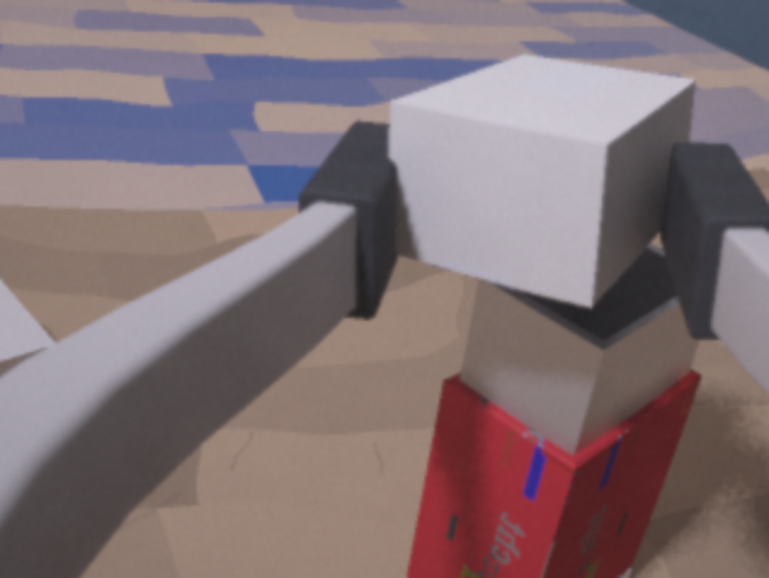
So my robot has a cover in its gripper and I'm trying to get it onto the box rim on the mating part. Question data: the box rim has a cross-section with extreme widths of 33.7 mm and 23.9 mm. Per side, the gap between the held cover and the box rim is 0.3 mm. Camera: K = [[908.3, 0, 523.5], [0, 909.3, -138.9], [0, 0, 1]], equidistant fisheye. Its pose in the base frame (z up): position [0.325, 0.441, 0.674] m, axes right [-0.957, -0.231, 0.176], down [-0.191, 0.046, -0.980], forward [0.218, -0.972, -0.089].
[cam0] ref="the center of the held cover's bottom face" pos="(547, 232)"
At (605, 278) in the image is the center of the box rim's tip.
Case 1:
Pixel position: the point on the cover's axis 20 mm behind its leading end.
(557, 99)

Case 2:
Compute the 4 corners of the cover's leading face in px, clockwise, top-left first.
(386, 252), (516, 176), (682, 208), (591, 309)

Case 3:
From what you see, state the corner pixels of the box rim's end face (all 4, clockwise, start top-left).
(479, 276), (607, 221), (720, 275), (603, 350)

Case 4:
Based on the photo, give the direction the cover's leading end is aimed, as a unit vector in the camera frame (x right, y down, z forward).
[-0.06, 1.00, -0.01]

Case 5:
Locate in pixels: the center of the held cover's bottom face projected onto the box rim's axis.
(622, 212)

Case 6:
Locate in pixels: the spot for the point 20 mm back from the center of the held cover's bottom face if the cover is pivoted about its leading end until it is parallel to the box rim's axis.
(574, 105)

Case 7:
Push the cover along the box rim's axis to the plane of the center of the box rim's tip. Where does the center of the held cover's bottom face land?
(531, 301)

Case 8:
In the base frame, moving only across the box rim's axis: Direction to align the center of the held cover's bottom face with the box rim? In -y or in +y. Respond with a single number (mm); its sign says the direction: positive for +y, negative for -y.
-13

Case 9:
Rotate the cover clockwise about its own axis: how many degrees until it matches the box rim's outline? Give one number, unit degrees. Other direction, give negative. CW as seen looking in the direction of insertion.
14.6

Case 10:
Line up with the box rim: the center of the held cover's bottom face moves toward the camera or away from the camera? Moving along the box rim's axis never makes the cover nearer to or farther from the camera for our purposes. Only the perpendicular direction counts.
away

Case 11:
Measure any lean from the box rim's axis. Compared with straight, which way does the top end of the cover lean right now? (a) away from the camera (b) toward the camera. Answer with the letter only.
a

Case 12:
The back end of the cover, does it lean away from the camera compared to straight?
Yes

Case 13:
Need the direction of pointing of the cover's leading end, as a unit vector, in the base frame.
[-0.13, 0.07, -0.99]

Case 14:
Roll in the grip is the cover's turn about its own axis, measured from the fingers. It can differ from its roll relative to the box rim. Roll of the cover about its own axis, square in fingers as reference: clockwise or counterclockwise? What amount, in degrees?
clockwise, 24.4°

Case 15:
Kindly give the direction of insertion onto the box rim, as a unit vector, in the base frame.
[0.00, 0.00, -1.00]

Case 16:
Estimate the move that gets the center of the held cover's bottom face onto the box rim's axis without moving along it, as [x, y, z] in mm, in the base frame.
[-9.3, -12.5, 0.0]

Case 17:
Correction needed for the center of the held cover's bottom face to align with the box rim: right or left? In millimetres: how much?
right, 10 mm
